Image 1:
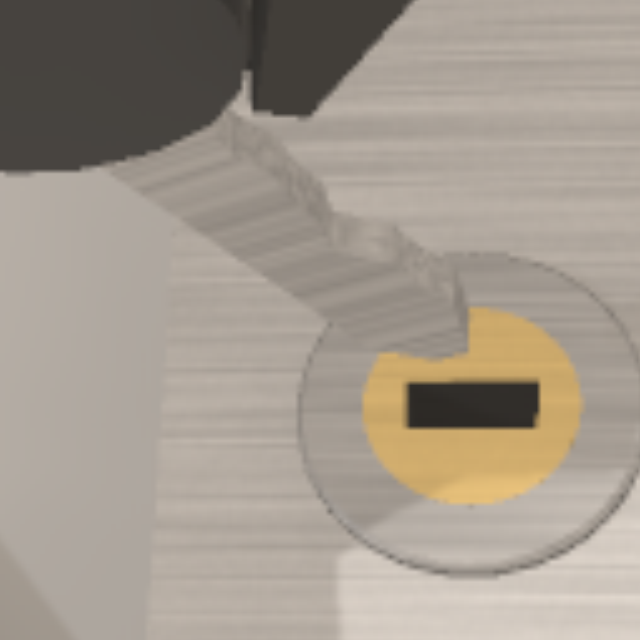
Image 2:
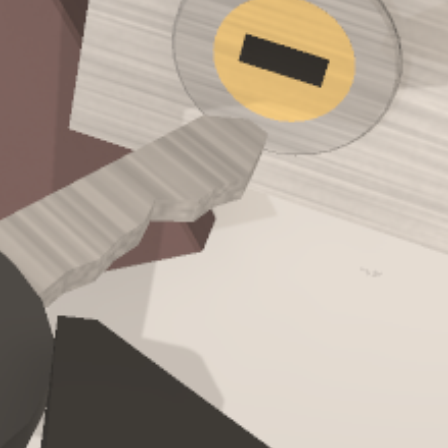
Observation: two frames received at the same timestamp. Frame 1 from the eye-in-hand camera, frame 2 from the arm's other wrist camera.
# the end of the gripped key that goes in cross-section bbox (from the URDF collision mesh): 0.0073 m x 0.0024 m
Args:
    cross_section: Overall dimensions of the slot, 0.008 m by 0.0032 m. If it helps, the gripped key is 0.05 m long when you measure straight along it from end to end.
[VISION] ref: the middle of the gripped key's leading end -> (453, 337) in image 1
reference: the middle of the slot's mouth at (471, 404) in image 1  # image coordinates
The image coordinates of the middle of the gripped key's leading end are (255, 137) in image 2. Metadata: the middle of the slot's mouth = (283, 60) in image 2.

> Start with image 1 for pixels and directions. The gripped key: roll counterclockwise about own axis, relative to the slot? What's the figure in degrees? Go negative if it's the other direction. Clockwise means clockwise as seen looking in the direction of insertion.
-1.2
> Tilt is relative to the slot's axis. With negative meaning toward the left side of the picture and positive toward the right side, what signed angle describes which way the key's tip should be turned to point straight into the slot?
-27.1°
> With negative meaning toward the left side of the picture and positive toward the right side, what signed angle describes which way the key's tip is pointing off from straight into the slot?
+27.1°
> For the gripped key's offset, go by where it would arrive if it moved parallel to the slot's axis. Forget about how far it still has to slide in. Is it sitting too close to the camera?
Yes
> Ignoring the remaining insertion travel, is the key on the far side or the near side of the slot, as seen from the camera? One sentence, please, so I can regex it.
It is on the near side.
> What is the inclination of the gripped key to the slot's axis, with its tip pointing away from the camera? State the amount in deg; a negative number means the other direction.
-4.6
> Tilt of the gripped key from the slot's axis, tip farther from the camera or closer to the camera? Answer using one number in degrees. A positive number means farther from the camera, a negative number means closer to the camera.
-4.6
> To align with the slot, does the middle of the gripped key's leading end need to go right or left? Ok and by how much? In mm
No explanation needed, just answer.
0 mm
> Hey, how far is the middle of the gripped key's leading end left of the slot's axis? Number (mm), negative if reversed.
0
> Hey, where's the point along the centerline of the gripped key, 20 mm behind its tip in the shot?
(238, 183)
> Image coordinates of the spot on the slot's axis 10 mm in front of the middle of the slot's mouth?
(455, 324)
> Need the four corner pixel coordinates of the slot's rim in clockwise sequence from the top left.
(406, 382), (538, 381), (537, 428), (405, 428)
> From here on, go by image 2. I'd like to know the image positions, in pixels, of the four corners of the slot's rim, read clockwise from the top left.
(245, 32), (329, 59), (321, 87), (238, 61)
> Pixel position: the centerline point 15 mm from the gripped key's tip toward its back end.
(128, 208)
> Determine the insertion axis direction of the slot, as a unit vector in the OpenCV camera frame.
[0.38, -0.55, 0.75]
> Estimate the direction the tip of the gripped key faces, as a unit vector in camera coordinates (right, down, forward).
[0.76, -0.36, 0.54]
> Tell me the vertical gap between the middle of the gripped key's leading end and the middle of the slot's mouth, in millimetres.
11
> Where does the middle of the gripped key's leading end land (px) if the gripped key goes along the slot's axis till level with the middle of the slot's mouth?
(280, 71)
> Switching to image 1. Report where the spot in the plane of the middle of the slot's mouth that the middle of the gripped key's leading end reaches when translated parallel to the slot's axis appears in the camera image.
(471, 424)
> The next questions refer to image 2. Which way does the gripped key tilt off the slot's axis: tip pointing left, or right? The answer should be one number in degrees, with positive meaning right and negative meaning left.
+27.2
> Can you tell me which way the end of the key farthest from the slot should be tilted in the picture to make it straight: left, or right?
Right
